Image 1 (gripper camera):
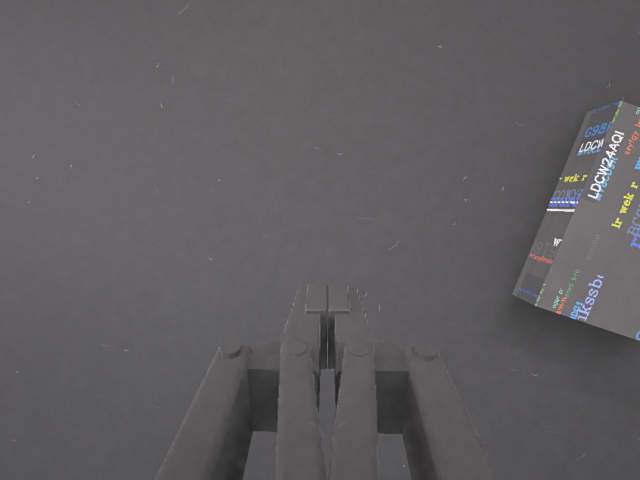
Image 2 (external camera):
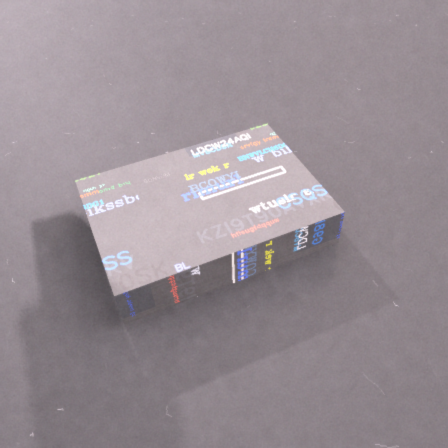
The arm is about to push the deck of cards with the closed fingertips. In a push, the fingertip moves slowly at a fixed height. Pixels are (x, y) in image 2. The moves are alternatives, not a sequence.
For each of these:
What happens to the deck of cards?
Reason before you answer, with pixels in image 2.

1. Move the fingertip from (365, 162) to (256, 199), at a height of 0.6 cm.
Center of mass: (204, 211)
Looking along the push, its line passes 0.1 cm left of the center of mass.
That leaves almost no lever to turn it.
Answer: It slides along with almost no turn.

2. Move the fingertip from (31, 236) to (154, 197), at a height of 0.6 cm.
Center of mass: (204, 211)
Looking along the push, its line passes 2.1 cm left of the center of mass.
Pushing on the left turns it clockwise.
Answer: It slides, and turns clockwise by about 15° (seen from above).

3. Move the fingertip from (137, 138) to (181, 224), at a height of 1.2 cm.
Center of mass: (204, 211)
Looking along the push, its line passes 1.2 cm right of the center of mass.
Pushing on the right turns it counterclockwise.
Answer: It slides, and turns counterclockwise by about 35° (seen from above).

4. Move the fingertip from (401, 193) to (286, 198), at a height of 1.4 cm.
Center of mass: (204, 211)
Looking along the push, its line passes 0.1 cm right of the center of mass.
That leaves almost no lever to turn it.
Answer: It slides along with almost no turn.

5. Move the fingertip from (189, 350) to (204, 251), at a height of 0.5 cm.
Center of mass: (204, 211)
Looking along the push, its line passes 0.1 cm right of the center of mass.
That leaves almost no lever to turn it.
Answer: It slides along with almost no turn.

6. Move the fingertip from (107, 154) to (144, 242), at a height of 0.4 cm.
Center of mass: (204, 211)
Looking along the push, its line passes 2.8 cm right of the center of mass.
Pushing on the right turns it counterclockwise.
Answer: It slides, and turns counterclockwise by about 40° (seen from above).
